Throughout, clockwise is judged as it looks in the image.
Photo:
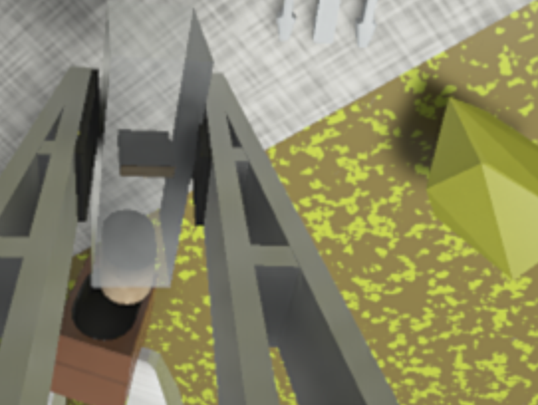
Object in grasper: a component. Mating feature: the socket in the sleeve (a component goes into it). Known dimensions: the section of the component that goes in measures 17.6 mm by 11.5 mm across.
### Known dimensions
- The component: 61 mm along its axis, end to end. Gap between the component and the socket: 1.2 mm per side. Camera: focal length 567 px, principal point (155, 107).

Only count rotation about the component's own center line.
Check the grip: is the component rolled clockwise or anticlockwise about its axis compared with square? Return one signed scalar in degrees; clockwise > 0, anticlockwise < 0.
-6
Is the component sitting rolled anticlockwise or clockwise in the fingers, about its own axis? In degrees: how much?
6° anticlockwise
